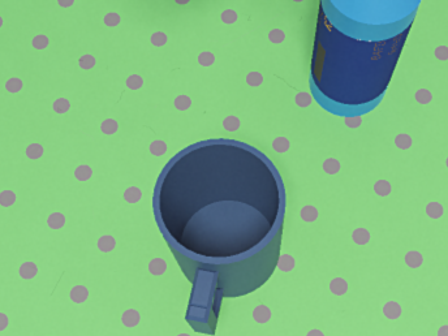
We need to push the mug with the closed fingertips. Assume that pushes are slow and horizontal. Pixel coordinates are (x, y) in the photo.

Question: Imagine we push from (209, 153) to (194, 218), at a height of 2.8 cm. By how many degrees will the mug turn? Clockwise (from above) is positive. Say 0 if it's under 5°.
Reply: -39

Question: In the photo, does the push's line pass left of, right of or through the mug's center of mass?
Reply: Left of it

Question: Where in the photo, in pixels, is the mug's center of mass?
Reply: (222, 239)
